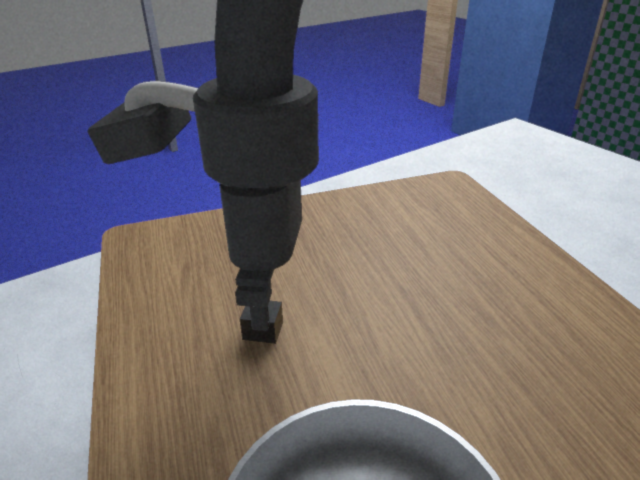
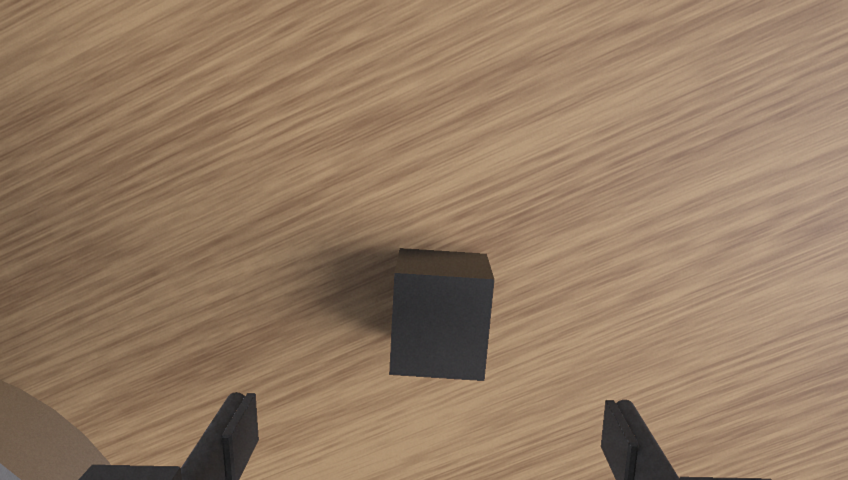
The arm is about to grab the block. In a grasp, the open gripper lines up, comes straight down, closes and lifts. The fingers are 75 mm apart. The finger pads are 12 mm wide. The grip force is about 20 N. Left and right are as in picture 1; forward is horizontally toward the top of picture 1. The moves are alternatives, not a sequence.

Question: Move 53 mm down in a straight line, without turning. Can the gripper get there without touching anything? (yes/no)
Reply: no

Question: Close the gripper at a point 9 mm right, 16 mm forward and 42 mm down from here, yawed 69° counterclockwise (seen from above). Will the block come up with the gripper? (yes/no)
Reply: no

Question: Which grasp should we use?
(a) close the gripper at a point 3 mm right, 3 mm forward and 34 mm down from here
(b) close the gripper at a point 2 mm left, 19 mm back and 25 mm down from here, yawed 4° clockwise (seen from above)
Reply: (a)

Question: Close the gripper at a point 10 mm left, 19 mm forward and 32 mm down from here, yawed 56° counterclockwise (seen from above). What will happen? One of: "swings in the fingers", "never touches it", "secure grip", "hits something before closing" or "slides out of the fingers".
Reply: slides out of the fingers

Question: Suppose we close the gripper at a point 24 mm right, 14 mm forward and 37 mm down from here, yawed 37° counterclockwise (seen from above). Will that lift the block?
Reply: No

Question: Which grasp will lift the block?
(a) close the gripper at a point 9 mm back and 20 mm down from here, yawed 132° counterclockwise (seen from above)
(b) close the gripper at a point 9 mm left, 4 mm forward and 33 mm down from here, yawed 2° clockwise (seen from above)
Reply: (b)

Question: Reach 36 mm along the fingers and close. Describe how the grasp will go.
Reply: It's held firmly, and lifts cleanly.

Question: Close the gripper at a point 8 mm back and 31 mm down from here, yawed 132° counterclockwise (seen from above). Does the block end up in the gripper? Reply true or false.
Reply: false

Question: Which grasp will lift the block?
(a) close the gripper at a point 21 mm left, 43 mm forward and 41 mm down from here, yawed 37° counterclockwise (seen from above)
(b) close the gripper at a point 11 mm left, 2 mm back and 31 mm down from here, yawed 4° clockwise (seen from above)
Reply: (b)
